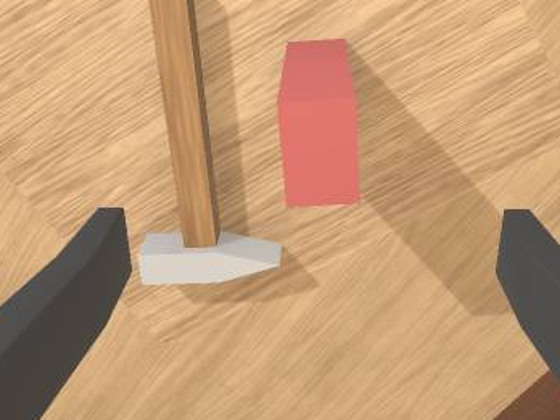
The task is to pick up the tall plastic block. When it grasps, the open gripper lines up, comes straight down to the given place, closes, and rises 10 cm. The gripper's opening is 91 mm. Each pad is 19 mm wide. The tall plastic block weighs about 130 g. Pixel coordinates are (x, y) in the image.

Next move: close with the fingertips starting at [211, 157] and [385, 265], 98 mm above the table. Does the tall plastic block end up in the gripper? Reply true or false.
false
